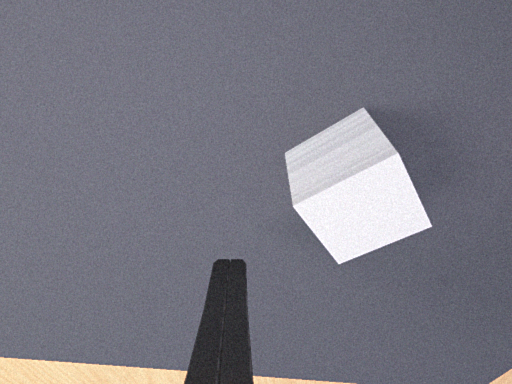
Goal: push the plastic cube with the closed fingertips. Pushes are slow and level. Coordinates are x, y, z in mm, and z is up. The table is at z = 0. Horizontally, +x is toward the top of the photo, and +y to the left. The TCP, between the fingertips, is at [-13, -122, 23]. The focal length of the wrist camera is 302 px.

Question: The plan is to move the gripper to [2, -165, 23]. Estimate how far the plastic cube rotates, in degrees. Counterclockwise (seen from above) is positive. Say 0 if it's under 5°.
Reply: 40
